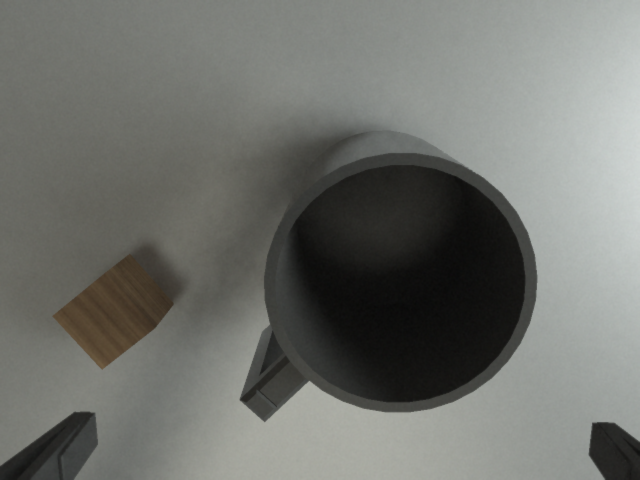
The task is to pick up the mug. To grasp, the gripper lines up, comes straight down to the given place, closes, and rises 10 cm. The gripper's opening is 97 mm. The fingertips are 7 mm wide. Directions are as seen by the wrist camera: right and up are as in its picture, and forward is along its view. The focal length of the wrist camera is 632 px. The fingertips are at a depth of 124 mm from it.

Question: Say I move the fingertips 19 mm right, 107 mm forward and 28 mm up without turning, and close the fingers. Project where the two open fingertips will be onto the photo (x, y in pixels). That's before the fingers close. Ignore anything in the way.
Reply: (251, 266) and (516, 269)

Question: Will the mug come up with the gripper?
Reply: Yes

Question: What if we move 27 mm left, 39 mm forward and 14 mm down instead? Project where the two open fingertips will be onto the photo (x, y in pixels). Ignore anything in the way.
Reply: (46, 437) and (418, 444)

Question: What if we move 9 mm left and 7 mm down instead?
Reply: (51, 465) and (543, 476)

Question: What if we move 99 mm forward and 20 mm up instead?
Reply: (195, 287) and (469, 291)

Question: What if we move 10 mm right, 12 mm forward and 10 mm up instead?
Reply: (163, 368) and (613, 375)

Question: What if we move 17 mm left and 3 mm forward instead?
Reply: (17, 424) and (498, 434)
